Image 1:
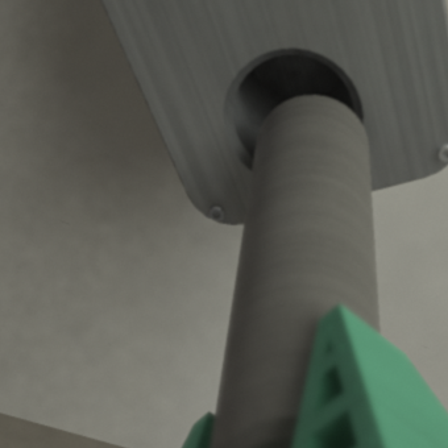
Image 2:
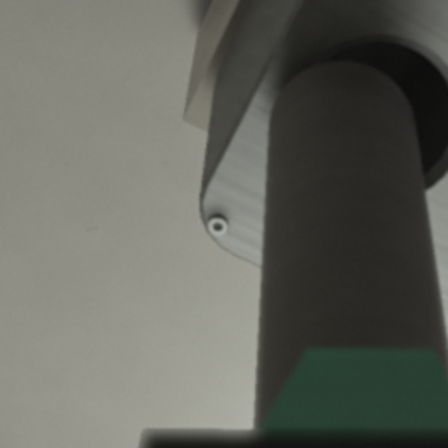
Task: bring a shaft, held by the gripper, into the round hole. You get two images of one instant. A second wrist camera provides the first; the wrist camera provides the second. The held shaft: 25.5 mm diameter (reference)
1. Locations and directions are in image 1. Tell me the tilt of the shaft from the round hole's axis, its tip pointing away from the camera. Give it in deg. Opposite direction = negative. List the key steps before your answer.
If it were straight, the shaft would be seen about 26° from end-on
It's seen about 26° from end-on
Its back end leans 26 - 26 = 0°
Answer: 0

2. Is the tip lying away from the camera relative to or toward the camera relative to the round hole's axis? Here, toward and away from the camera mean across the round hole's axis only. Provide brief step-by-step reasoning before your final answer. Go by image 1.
Image 1: tip at (312, 147), round hole at (293, 121)
Image 2: tip at (342, 128), round hole at (378, 125)
Let g be the gap along the axis, d the offset away from image 1's camera, and s the offset to the right in image 1
s ≈ 4.7 mm
In image 1 it looks 5.1 mm out along the axis: 0.41 g + 0.91 d - 0.03 s = 5.1
In image 2 it looks 0.0 mm out along the axis: 0.45 g - 0.75 d + 0.49 s = 0.0
Solving: g = 2.6 mm, d = 4.6 mm
Answer: Away
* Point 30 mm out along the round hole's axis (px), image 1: (287, 187)
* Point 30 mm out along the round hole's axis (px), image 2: (388, 215)
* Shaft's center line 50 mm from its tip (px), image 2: (350, 297)
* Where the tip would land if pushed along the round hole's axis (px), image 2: (341, 122)
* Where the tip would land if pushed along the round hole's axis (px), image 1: (312, 142)

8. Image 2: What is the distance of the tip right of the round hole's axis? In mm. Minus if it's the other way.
-6.5

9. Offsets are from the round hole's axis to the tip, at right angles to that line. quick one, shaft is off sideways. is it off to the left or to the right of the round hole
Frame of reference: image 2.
to the left
